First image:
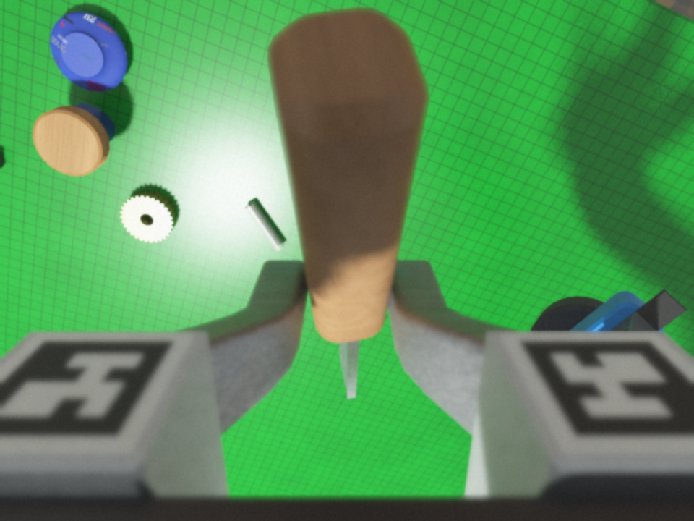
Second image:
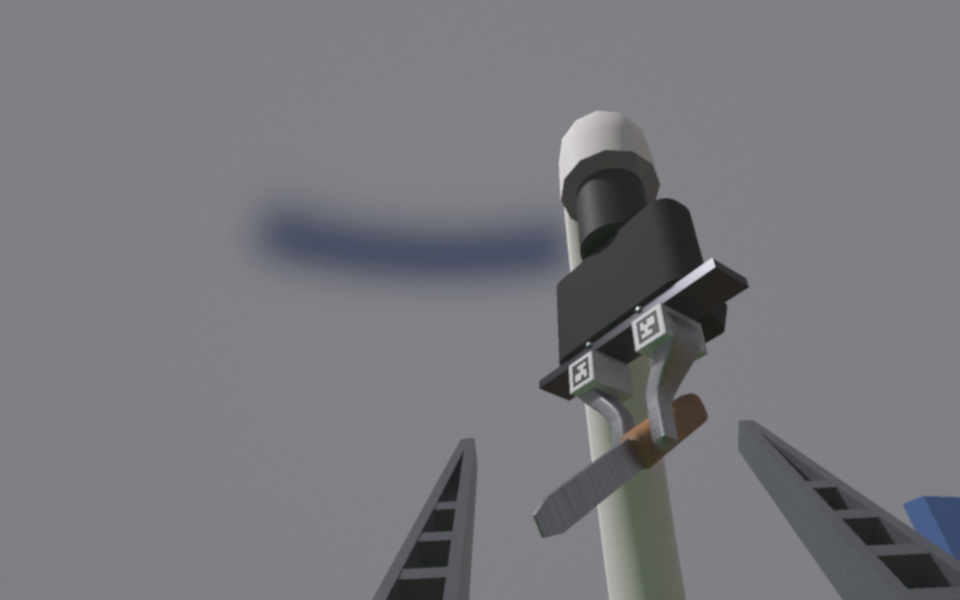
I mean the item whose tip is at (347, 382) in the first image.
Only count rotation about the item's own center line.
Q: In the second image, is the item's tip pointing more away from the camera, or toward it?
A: toward
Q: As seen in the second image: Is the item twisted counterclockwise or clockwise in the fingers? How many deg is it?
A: clockwise, 11 deg
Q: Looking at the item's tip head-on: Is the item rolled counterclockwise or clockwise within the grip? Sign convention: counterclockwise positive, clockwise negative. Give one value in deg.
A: -11
